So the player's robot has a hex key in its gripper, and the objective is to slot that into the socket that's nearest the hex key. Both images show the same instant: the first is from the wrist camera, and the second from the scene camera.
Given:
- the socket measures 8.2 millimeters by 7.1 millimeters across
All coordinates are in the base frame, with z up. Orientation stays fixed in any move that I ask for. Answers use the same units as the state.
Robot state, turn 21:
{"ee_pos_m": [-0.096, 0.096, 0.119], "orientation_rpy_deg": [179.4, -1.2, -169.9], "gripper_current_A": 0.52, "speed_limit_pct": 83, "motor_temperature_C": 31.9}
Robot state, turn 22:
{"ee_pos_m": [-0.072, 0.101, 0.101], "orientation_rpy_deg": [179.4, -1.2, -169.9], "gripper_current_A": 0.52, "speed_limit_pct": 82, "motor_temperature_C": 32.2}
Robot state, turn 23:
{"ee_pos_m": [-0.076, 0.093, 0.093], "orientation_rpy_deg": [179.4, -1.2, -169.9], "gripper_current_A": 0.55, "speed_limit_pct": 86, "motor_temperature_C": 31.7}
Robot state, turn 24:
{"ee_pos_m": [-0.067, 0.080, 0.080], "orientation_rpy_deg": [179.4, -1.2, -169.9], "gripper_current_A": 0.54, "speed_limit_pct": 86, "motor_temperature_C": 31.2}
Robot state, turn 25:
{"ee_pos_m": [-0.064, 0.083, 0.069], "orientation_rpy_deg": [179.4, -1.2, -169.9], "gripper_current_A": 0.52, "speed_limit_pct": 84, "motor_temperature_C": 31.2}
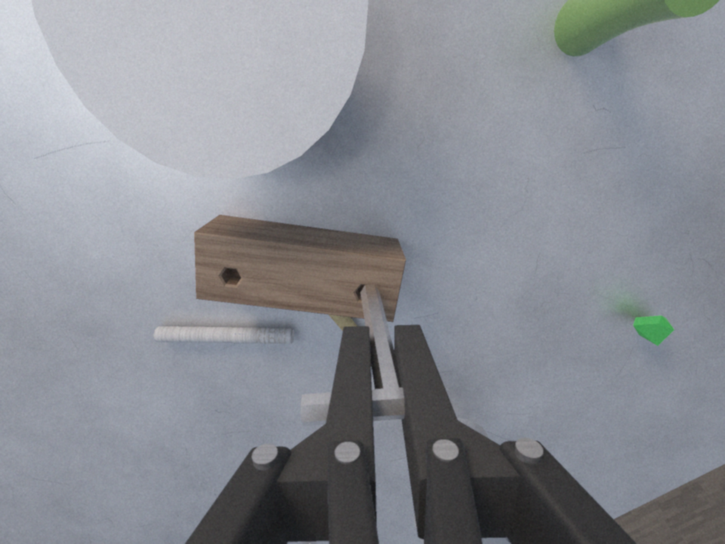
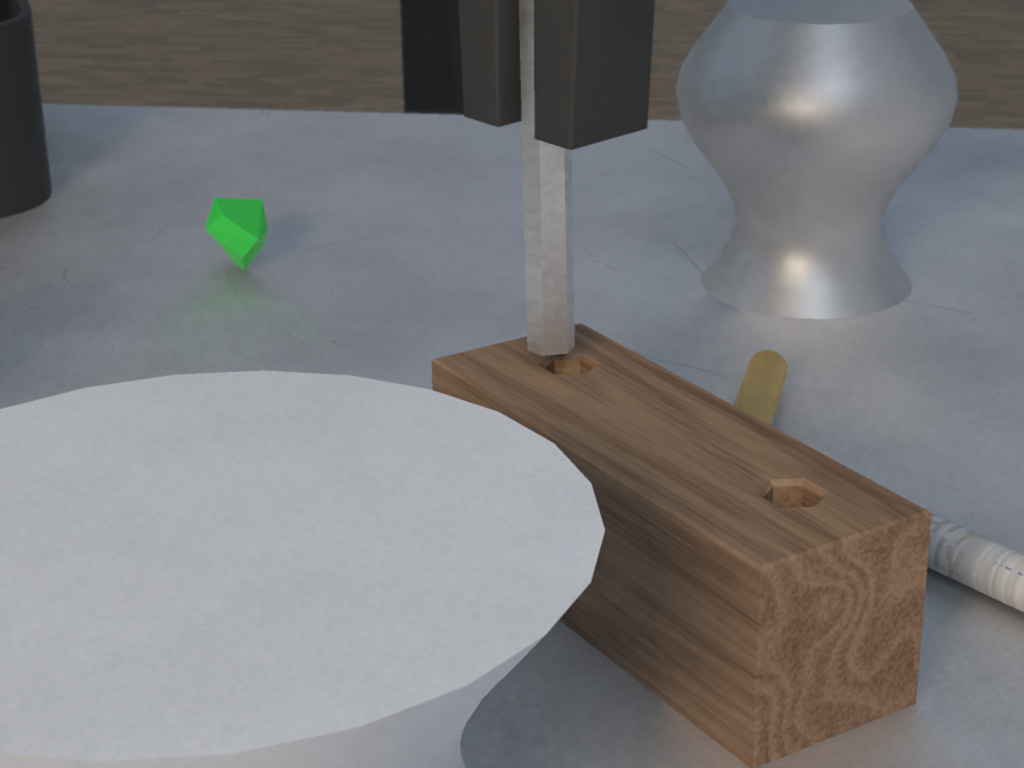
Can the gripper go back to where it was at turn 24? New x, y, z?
[-0.067, 0.080, 0.080]
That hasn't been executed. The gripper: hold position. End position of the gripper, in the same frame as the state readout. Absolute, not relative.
[-0.064, 0.083, 0.069]
